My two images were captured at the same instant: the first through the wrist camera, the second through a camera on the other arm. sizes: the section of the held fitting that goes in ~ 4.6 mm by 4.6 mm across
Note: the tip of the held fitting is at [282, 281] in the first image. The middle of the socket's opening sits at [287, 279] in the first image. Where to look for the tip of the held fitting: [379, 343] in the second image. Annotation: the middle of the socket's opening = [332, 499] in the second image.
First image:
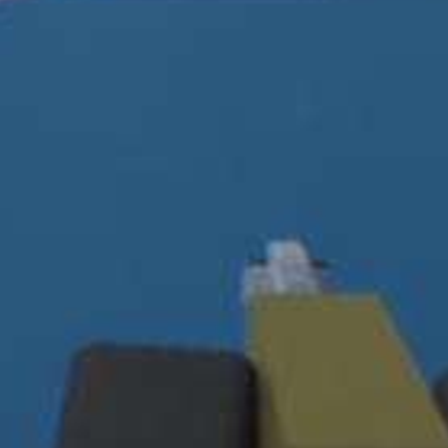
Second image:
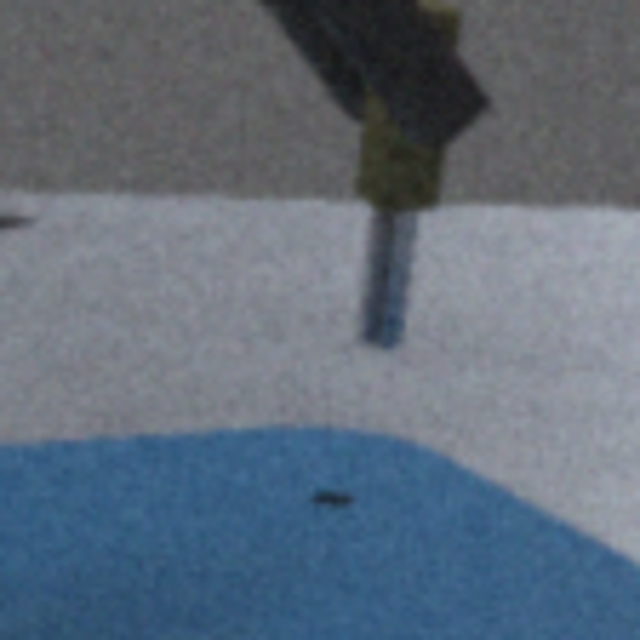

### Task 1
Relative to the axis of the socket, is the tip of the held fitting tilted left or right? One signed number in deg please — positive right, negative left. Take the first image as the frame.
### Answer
-8
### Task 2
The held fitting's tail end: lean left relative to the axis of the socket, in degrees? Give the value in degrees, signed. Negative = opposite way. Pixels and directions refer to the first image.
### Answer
-8
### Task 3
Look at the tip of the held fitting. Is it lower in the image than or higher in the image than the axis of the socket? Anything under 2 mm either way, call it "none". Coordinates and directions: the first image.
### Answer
higher
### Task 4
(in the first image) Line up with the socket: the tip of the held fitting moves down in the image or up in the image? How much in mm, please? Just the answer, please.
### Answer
down, 4 mm
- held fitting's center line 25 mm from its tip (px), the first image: [332, 431]
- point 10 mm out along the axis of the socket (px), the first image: [279, 320]
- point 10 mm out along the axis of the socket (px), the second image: [337, 409]
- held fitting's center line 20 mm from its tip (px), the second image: [400, 162]
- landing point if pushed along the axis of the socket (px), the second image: [370, 498]
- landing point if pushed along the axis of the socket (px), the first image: [295, 217]
